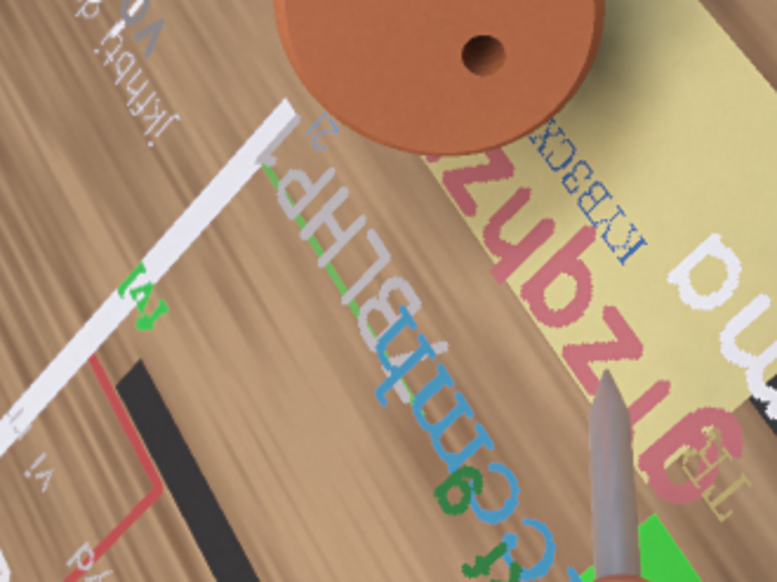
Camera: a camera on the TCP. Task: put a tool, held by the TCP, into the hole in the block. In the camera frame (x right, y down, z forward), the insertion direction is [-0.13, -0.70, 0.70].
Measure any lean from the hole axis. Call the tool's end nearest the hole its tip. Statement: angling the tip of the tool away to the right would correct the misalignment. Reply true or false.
false
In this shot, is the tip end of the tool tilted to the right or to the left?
It's tilted to the right.
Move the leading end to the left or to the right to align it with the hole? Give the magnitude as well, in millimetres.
8.1 mm left
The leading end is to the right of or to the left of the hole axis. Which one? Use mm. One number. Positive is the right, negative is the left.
8.1
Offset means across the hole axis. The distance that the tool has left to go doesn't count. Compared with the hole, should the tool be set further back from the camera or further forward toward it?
Further forward
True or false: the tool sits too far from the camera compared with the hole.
True
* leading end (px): (606,371)
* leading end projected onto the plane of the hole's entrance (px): (572,193)
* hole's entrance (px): (483,55)
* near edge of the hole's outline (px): (479,35)
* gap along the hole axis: 34.3 mm
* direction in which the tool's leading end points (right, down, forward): [-0.05, -0.75, 0.66]
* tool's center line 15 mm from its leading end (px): (612,477)
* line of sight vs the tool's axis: 45°
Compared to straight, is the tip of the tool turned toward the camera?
Yes
